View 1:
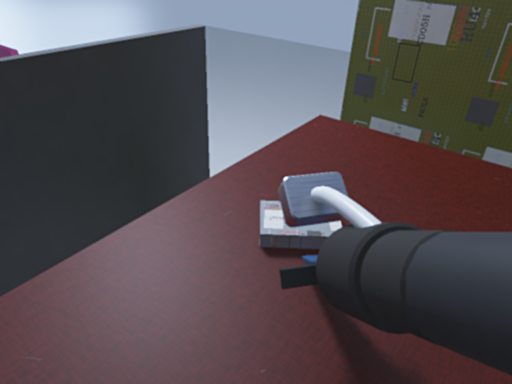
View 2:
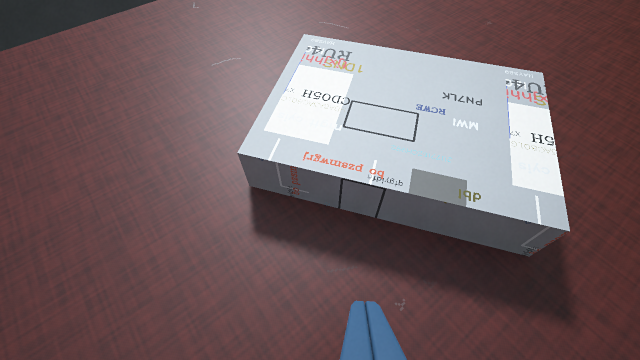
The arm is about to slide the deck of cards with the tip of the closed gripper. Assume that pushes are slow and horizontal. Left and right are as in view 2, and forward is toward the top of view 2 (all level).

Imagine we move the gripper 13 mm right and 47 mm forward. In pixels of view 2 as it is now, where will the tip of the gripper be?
(392, 157)

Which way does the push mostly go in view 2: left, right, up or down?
up

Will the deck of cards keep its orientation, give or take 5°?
Yes.

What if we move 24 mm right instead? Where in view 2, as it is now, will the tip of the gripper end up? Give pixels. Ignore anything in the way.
(461, 307)

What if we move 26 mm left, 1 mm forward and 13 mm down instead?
(267, 313)

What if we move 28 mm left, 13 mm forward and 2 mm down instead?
(257, 261)

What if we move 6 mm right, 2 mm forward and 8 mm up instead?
(392, 292)

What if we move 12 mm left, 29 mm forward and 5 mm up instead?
(318, 196)
